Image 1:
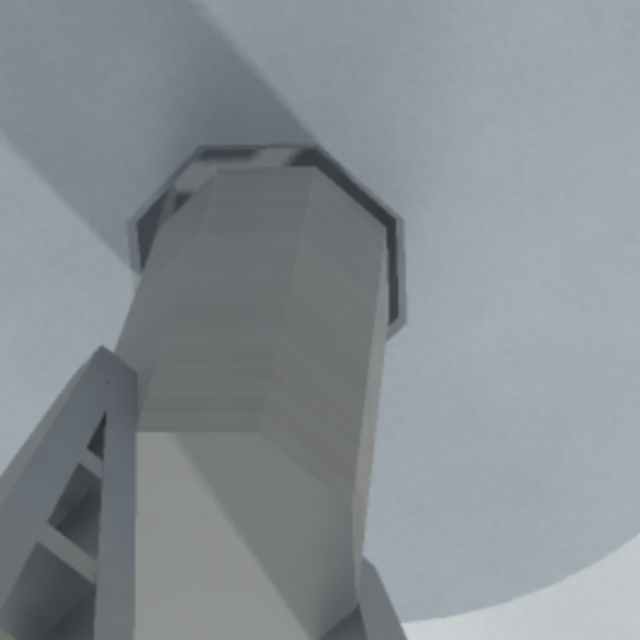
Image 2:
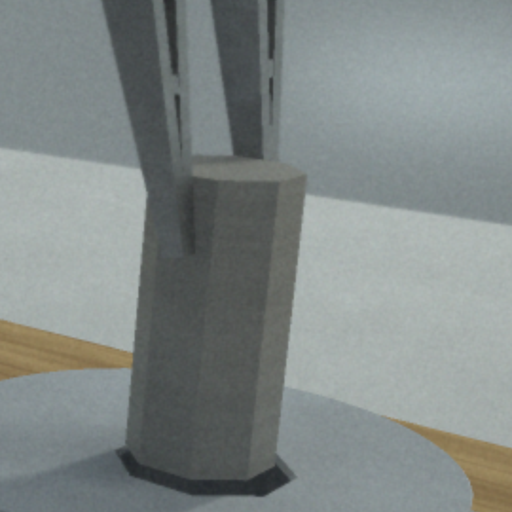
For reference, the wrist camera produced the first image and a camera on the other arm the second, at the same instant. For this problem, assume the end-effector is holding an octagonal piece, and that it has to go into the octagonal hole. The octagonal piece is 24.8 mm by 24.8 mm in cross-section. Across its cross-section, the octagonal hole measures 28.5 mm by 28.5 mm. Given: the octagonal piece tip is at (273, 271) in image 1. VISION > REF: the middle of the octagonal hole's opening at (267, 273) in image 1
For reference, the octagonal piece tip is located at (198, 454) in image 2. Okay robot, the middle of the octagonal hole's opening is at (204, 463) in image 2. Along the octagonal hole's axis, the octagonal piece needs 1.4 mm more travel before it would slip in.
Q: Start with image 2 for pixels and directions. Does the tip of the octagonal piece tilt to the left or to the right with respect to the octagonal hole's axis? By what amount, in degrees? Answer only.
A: 0.3° left
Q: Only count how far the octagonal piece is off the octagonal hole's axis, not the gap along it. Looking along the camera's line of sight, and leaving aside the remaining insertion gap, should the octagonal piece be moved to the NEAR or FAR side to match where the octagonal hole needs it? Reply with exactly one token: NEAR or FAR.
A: NEAR
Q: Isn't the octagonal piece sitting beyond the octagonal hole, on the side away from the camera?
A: Yes
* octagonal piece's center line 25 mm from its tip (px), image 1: (247, 387)
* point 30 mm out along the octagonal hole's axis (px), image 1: (231, 411)
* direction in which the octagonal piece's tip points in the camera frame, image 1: [0.13, -0.50, 0.86]
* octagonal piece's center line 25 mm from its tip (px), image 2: (211, 324)
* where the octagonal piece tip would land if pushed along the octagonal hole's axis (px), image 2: (198, 461)
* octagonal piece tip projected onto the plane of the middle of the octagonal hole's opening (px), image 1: (275, 266)
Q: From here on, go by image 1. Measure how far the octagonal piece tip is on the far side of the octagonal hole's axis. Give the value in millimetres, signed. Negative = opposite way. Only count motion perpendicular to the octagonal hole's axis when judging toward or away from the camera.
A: -1.1
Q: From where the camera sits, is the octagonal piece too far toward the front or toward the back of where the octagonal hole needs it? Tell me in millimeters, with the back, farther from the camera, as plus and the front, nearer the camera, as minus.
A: -1.1 mm
